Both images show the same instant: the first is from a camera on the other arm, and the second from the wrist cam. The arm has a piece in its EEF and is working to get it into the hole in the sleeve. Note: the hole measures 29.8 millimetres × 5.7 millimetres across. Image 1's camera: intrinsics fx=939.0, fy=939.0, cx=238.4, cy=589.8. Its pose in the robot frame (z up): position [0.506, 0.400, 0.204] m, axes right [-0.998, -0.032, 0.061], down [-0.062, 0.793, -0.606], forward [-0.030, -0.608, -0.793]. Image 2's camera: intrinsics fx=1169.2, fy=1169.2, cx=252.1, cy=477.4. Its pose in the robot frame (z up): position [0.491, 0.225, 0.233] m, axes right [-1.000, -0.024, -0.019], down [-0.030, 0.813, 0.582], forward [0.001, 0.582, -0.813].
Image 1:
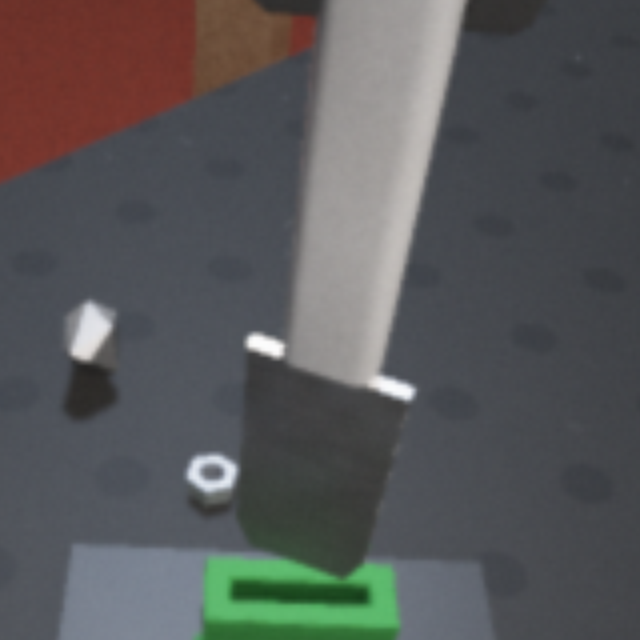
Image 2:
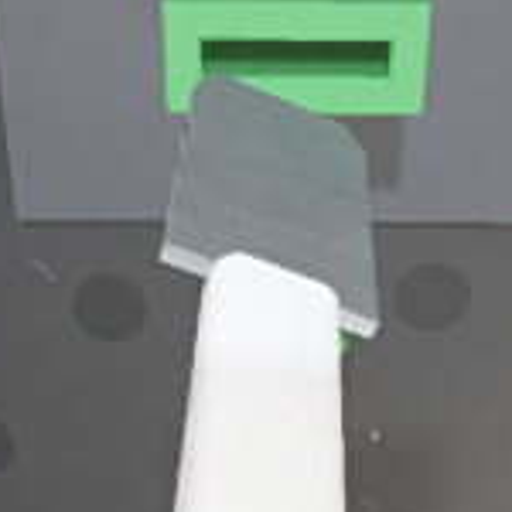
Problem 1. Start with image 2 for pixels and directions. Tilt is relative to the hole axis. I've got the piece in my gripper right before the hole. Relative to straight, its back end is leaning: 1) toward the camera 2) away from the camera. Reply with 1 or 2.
2
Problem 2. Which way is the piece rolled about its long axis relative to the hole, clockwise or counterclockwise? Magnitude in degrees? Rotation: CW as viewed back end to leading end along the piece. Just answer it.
22.5 deg clockwise
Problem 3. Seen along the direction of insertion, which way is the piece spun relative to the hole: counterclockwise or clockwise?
It's spun clockwise.
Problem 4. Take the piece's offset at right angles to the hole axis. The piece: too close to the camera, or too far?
Too far
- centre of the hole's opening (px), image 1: (300, 591)
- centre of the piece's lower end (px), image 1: (296, 560)
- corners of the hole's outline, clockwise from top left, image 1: (231, 577), (369, 583), (371, 605), (230, 599)
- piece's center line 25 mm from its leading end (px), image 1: (310, 482)
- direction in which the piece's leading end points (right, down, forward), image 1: [-0.04, 0.53, 0.85]
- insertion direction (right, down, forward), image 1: [-0.06, 0.61, 0.79]
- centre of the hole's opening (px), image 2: (295, 60)
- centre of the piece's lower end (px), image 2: (280, 101)
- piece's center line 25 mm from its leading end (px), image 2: (276, 178)
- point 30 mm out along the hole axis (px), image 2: (297, 124)
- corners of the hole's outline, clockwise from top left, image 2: (199, 40), (391, 41), (389, 79), (200, 78)
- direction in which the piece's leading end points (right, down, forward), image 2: [0.04, -0.65, 0.76]
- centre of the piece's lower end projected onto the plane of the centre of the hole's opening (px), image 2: (280, 75)
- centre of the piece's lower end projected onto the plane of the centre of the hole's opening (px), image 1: (290, 599)
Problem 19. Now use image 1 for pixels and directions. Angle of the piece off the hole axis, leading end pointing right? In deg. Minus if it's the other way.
0.2
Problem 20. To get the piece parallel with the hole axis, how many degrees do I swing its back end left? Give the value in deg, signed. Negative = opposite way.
-0.2
